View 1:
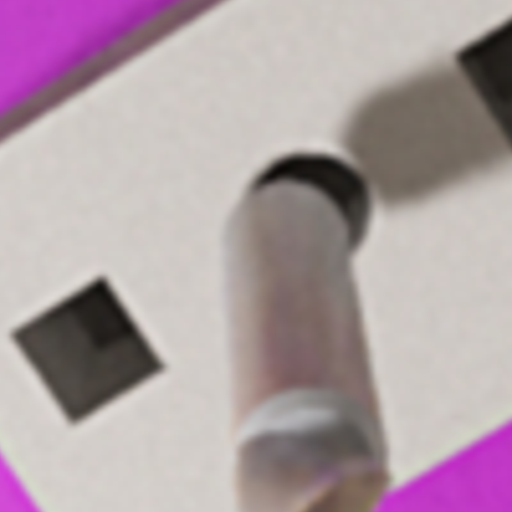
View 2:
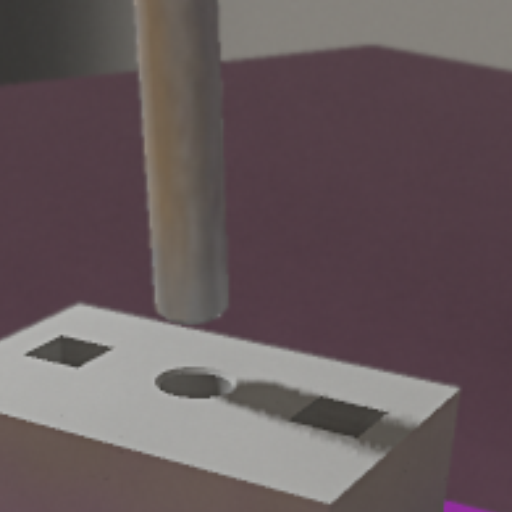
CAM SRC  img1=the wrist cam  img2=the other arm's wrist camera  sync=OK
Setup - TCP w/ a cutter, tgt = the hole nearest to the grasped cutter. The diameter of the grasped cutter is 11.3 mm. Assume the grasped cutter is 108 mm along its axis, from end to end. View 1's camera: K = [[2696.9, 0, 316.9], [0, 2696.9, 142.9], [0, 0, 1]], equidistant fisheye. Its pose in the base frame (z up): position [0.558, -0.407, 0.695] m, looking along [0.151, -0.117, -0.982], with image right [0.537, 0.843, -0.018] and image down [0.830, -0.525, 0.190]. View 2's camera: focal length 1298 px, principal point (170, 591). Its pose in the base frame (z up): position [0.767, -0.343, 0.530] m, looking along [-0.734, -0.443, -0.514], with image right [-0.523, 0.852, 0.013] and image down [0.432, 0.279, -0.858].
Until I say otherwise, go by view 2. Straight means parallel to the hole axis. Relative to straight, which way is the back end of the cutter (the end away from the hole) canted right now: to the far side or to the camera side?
Camera side
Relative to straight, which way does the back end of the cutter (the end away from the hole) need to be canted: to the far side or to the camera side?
Far side
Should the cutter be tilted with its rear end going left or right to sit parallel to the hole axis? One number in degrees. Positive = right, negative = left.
4
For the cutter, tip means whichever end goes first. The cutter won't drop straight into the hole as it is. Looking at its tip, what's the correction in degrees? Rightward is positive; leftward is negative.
-4°
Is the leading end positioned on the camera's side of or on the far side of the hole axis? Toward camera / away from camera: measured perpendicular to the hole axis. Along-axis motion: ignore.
Far side
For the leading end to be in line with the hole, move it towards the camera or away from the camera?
Towards
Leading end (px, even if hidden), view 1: (283, 239)
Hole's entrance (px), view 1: (309, 213)
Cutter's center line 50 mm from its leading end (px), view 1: (312, 474)
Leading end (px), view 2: (192, 311)
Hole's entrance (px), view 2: (196, 382)
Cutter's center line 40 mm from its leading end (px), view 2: (178, 39)
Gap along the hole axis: 10.8 mm
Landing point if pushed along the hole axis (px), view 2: (191, 377)
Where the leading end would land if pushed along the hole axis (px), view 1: (287, 212)
